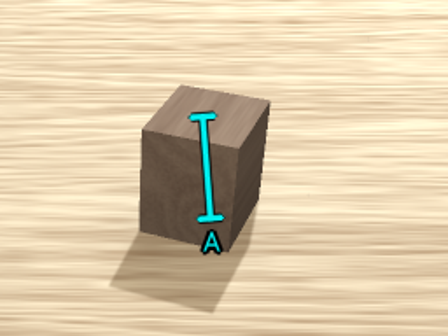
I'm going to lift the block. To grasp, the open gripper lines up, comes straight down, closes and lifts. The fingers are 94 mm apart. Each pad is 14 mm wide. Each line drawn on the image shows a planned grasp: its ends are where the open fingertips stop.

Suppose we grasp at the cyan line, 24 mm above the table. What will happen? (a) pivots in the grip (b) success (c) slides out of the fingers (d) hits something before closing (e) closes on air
b
